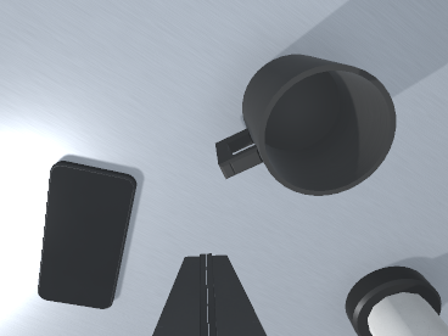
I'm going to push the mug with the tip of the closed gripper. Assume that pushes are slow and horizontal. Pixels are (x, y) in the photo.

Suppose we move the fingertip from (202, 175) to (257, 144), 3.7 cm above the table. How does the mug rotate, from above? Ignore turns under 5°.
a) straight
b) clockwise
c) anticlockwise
a
